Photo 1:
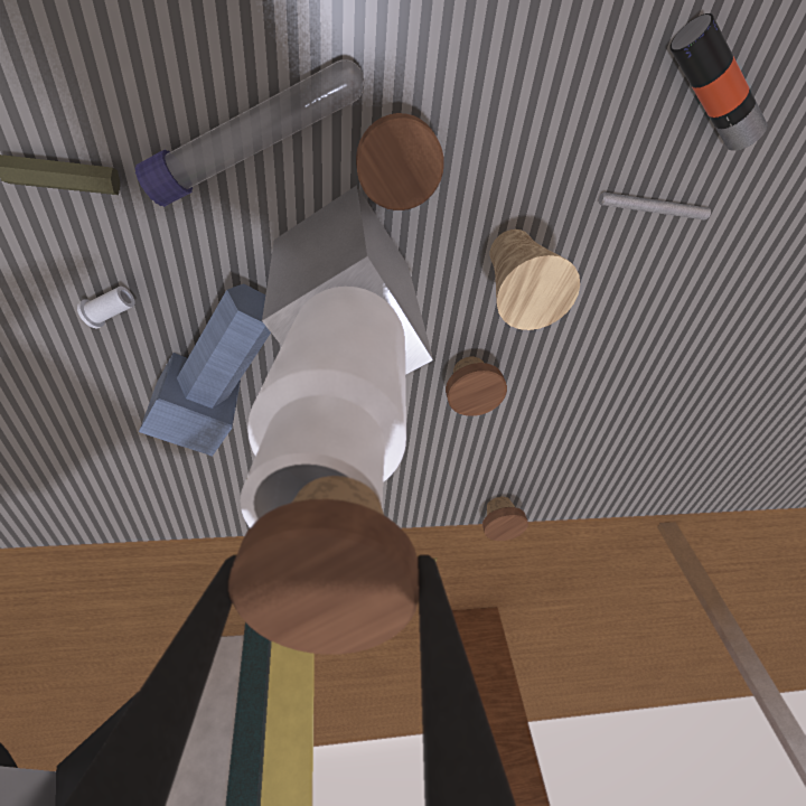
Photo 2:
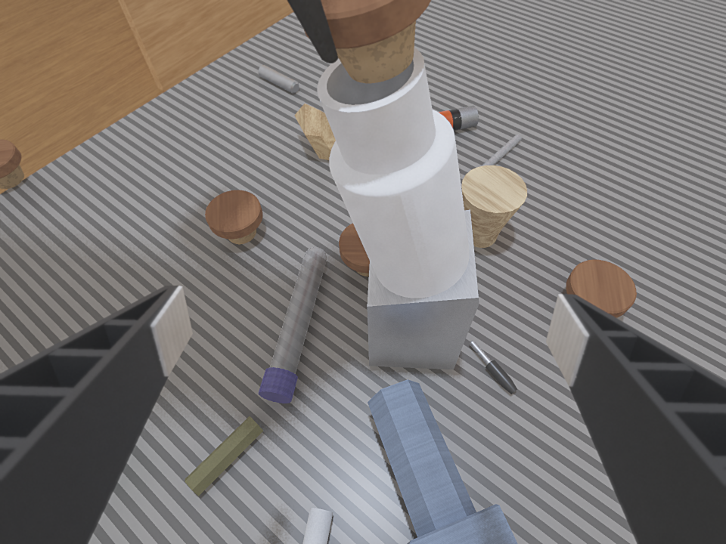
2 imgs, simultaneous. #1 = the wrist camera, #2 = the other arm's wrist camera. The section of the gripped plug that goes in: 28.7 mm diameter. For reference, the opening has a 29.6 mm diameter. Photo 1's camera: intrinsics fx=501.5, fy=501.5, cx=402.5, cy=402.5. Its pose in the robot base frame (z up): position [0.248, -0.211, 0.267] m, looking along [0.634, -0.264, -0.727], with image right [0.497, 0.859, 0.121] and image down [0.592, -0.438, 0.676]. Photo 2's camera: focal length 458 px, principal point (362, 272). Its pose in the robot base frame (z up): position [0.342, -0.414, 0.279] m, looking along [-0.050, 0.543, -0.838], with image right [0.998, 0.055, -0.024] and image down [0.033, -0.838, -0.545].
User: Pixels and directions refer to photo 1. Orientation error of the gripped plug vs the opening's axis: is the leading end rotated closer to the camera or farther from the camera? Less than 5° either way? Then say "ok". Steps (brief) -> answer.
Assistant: Leading end at (338, 509)
20 mm back along its center line: (328, 572)
If it were straight, that would be at (328, 572)
The difference has a component of 0.0 px closer to the camera
At about 3.04 px/mm, that's 0.0 / 3.04 = 0.0 mm
Its back end leans asin(0.0 / 20) = 0° that way
=> ok

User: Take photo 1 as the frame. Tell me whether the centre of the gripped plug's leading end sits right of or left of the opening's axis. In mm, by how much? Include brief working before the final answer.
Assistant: Leading end at (338, 509), opening at (311, 509)
Gap along the axis ≈ 0.2 mm
Pushed straight in, it lands at (338, 509)
Its miss has a component of 26.2 px right
Scale that way ≈ 3.9 px/mm
Offset = 26.2 / 3.9 = 6.7 mm
=> 6.7 mm right

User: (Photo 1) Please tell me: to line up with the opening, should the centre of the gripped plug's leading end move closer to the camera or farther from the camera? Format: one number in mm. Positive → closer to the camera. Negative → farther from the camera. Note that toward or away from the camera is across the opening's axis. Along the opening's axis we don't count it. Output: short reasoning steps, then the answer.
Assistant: Photo 1: leading end at (338, 509), opening at (311, 509)
Photo 2: leading end at (380, 61), opening at (369, 74)
Let g be the gap along the axis, d the offset away from photo 1's camera, and s the offset to the right in photo 1
s ≈ 6.7 mm
In photo 1 it looks -1.1 mm out along the axis: 0.7 g + 0.72 d - 0.03 s = -1.1
In photo 2 it looks 2.8 mm out along the axis: 0.85 g - 0.43 d + 0.3 s = 2.8
Solving: g = 0.2 mm, d = -1.4 mm
=> -1.4

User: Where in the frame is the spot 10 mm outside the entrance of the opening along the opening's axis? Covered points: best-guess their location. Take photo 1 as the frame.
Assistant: (305, 538)

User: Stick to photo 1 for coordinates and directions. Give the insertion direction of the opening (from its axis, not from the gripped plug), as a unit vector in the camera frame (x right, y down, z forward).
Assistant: [0.00, -0.52, 0.86]

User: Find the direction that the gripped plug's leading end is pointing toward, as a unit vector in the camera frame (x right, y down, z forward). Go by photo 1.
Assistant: [0.00, -0.52, 0.86]

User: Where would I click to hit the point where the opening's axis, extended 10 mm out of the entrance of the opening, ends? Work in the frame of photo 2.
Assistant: (361, 46)

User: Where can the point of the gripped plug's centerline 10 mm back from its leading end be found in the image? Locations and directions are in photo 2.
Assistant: (373, 33)

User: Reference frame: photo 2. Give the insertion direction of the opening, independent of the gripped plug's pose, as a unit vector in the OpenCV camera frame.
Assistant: [0.26, 0.54, 0.80]

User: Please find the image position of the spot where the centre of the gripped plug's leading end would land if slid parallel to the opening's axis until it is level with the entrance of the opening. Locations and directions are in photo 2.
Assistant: (380, 62)
